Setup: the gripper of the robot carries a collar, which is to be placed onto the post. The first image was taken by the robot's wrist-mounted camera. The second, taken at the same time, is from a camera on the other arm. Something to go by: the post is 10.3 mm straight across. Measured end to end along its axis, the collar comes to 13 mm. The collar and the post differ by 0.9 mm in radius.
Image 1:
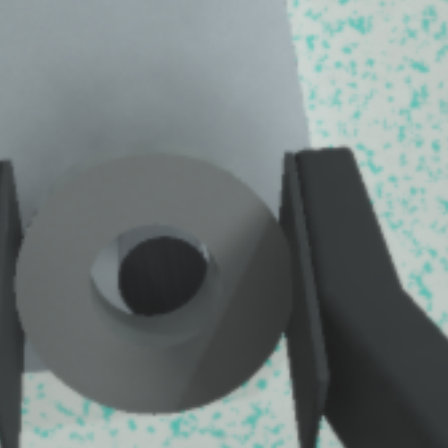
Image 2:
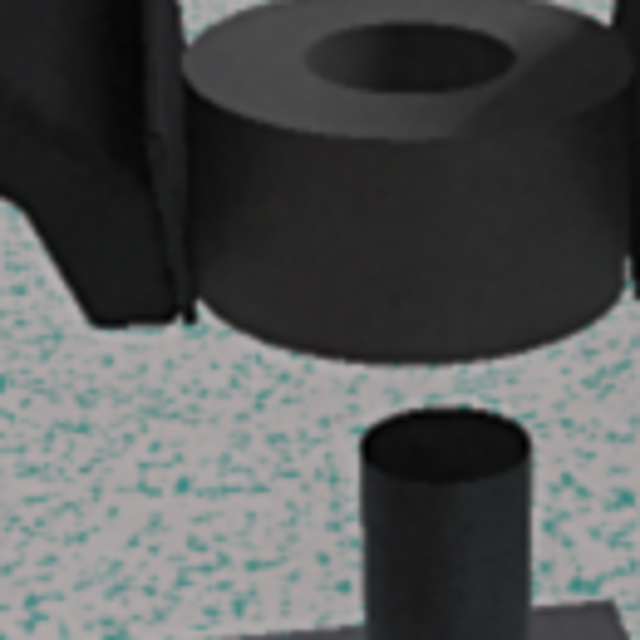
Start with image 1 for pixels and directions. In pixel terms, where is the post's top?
(164, 280)
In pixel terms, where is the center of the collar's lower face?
(149, 260)
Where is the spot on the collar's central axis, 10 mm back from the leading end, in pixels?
(153, 279)
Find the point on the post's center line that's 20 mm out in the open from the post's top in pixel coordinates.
(172, 321)
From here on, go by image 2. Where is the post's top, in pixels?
(445, 444)
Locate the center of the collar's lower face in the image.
(409, 275)
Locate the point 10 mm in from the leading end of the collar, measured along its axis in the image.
(409, 114)
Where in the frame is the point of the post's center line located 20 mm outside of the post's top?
(440, 122)
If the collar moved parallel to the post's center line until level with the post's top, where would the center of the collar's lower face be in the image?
(412, 414)
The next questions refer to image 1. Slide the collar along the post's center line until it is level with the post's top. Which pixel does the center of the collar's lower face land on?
(147, 246)
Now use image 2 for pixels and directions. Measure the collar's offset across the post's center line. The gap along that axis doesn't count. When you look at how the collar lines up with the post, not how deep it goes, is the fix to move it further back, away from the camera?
No
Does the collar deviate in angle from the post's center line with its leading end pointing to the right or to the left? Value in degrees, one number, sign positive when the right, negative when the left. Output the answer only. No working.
-1
